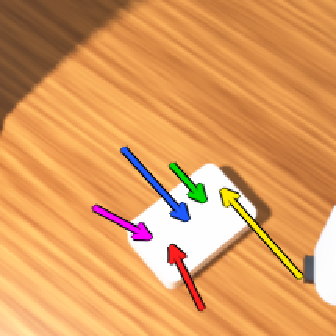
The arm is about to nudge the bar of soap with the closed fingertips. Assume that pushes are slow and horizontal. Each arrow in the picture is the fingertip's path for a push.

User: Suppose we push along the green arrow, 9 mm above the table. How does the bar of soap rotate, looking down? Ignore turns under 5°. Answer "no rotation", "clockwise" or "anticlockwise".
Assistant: clockwise
